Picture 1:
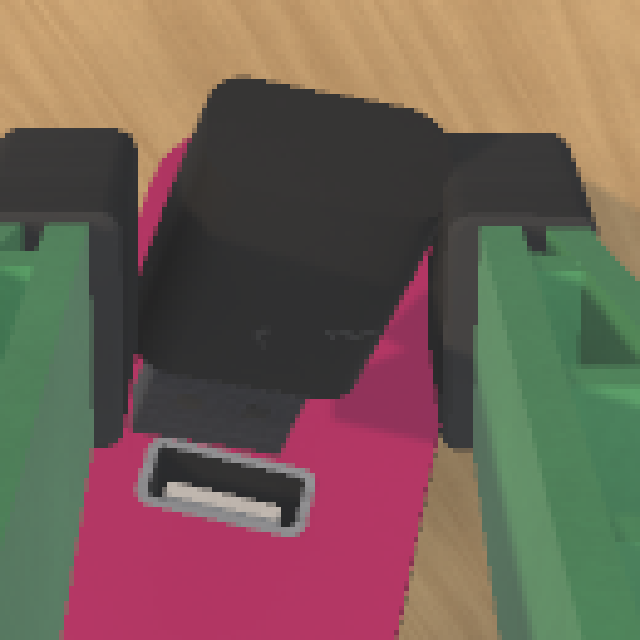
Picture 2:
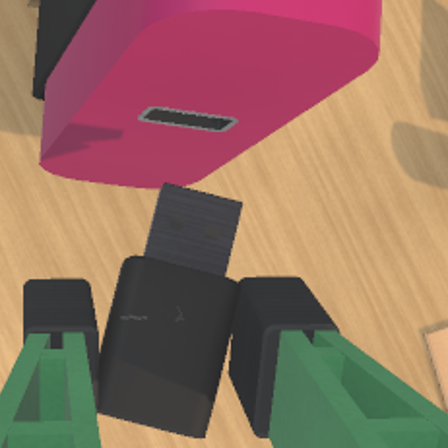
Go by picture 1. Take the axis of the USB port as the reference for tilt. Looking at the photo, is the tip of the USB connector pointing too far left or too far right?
It's pointing too far left.
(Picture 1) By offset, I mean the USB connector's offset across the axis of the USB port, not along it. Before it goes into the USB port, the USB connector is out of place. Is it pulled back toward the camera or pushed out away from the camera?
Pulled back
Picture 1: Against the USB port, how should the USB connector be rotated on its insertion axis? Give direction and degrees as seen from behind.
Clockwise 11°
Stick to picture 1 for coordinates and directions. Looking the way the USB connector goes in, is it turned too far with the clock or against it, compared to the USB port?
Against it
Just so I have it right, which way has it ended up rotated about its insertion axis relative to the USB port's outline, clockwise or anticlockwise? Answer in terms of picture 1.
Anticlockwise
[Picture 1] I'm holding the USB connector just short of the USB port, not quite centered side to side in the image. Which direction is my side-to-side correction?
Rightward.
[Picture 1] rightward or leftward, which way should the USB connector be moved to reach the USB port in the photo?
rightward
